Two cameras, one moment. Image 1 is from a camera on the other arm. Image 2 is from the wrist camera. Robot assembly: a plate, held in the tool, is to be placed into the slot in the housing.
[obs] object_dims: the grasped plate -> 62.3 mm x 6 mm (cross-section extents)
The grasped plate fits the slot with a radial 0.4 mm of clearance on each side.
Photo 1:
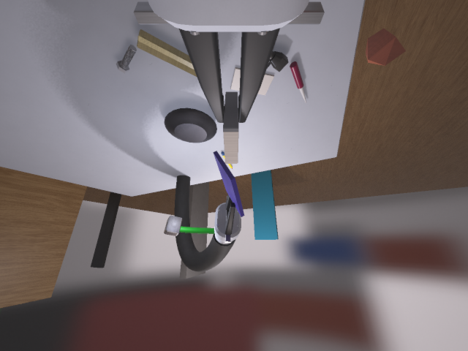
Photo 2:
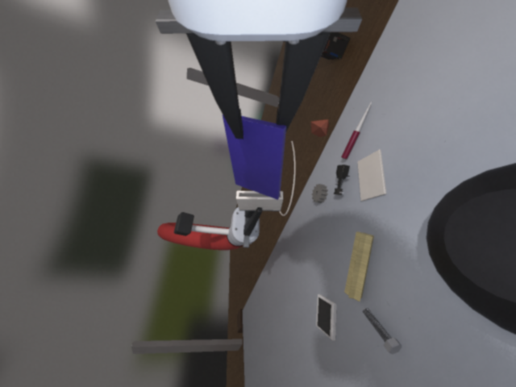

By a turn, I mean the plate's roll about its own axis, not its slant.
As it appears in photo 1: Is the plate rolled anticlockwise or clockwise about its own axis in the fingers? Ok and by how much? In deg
anticlockwise, 25.9 deg
